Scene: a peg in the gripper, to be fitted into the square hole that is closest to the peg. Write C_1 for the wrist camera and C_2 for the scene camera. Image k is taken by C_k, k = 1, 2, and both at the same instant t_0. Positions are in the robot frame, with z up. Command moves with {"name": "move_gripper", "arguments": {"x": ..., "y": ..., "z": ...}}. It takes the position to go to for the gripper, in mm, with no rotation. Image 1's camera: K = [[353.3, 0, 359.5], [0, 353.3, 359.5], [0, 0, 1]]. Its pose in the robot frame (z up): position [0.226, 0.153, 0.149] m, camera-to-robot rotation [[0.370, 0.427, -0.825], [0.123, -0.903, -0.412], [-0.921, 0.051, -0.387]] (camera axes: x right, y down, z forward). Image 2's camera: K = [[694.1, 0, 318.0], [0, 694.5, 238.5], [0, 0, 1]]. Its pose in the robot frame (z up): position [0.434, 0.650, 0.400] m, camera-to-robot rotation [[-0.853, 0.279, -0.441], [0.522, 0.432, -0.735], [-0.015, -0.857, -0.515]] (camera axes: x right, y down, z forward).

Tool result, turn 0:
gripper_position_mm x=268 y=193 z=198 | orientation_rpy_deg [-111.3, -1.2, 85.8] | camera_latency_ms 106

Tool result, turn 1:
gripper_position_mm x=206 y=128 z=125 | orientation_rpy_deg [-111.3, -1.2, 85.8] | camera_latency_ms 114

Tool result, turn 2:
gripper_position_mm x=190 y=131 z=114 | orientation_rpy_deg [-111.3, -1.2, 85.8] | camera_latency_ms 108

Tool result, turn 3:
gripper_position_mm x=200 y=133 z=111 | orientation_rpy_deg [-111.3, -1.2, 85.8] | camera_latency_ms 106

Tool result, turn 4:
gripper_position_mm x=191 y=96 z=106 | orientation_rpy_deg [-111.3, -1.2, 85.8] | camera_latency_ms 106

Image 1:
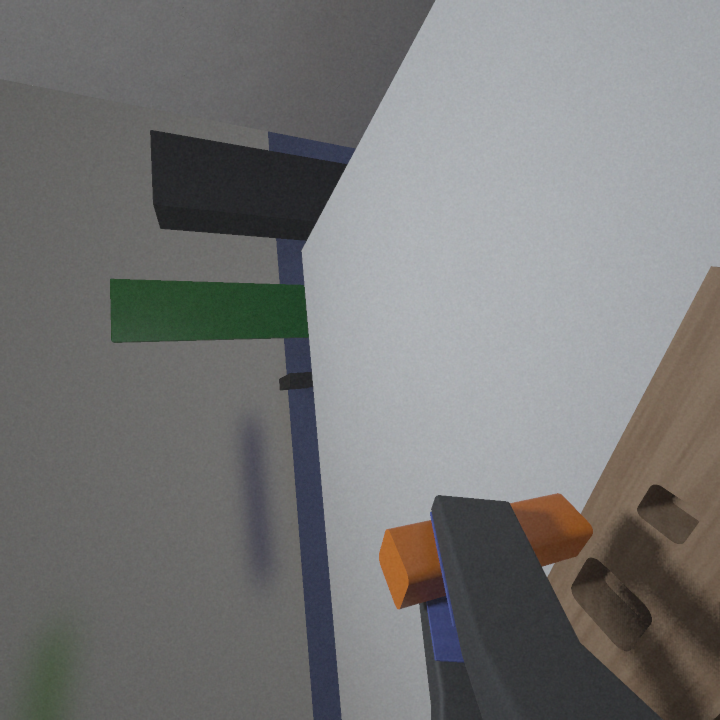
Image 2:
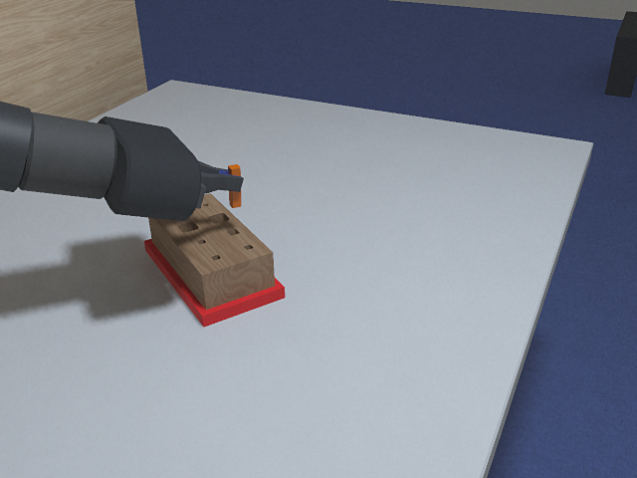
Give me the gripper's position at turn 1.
x=206 y=128 z=125

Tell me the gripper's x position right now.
191
